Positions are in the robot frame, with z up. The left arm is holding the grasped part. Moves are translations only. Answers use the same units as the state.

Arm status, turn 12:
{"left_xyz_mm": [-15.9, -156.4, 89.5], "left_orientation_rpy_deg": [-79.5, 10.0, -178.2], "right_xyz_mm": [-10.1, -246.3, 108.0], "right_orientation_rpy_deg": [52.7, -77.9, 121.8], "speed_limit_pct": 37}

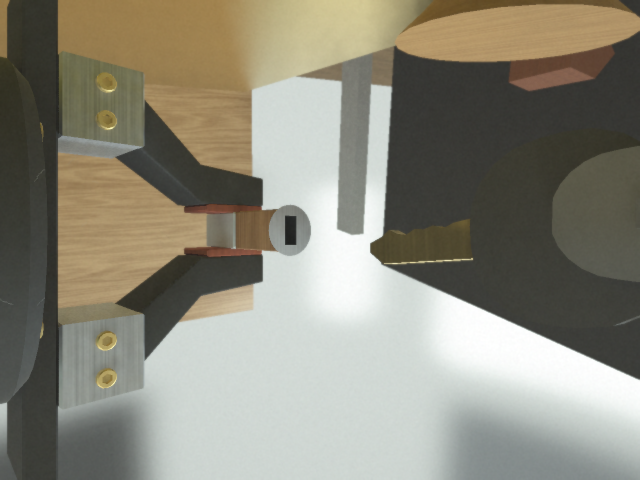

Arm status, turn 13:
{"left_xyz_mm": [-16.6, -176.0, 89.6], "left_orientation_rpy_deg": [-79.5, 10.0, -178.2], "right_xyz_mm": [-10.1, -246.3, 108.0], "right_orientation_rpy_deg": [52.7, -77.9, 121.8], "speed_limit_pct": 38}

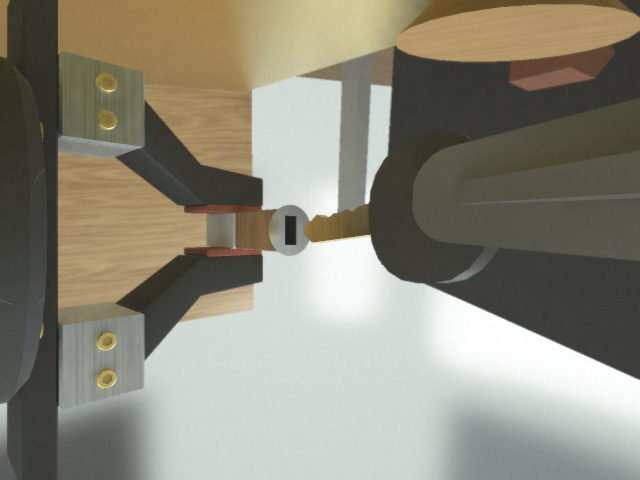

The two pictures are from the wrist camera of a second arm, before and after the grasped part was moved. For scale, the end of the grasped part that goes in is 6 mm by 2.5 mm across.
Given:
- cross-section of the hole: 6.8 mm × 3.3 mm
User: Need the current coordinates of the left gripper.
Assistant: [-16.6, -176.0, 89.6]
